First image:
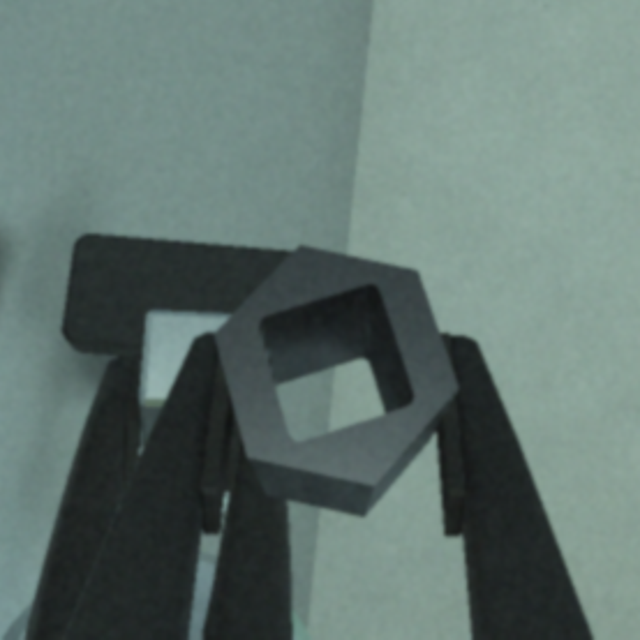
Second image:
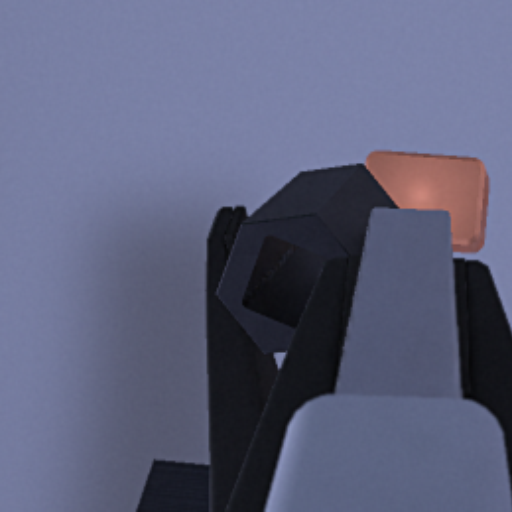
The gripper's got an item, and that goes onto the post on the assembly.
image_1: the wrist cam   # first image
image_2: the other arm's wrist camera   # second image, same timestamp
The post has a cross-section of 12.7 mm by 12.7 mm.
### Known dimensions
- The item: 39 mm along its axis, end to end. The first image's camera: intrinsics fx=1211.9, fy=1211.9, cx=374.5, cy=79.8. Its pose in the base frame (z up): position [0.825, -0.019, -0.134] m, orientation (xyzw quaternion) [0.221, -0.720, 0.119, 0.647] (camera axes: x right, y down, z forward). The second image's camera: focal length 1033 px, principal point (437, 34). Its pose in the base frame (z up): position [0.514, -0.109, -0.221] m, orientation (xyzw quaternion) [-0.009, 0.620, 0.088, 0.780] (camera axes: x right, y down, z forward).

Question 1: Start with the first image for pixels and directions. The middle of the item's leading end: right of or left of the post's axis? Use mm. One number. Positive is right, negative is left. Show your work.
Leading end at (334, 419), post at (191, 357)
Gap along the axis ≈ 1.6 mm
Pushed straight on, it lands at (333, 422)
Its miss has a component of 144.2 px right
Scale that way ≈ 7.55 px/mm
Offset = 144.2 / 7.55 = 19.1 mm
So: 19.1
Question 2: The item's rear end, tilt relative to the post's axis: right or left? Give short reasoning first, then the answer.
Leading end at (334, 419)
30 mm back along its center line: (335, 377)
If it were straight, that would be at (370, 368)
The difference has a component of 34.3 px left
At about 9.1 px/mm, that's 34.3 / 9.1 = 3.8 mm
Its rear end leans asin(3.8 / 30) = 7° that way, so its leading end points right
So: left
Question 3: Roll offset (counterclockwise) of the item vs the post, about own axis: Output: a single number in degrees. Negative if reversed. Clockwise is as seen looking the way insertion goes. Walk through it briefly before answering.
Across its leading end, its midline runs from (253, 446) to (414, 393)
Matched to the post, that would run from (250, 418) to (418, 420)
So it's rolled about 18° counterclockwise
So: 18
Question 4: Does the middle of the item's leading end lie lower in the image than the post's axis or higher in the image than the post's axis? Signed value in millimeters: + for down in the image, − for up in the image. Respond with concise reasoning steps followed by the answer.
Leading end at (334, 419), post at (191, 357)
Gap along the axis ≈ 1.6 mm
Pushed straight on, it lands at (333, 422)
Its miss has a component of 59.6 px down in the image
Scale that way ≈ 7.63 px/mm
Offset = 59.6 / 7.63 = 7.8 mm
So: 7.8
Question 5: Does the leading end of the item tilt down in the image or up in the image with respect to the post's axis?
up
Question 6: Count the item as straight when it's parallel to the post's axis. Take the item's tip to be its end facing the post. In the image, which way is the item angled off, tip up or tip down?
Tip up
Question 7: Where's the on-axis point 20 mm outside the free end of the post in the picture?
(195, 318)
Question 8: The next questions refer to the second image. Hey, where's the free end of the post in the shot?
(409, 246)
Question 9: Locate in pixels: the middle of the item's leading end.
(290, 285)
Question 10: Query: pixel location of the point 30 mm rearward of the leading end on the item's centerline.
(330, 234)
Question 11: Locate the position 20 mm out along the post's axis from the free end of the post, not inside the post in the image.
(411, 209)
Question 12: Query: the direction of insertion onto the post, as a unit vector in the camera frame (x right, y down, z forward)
[0.01, 0.12, -0.99]
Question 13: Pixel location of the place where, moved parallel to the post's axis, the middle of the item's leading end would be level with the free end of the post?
(288, 288)
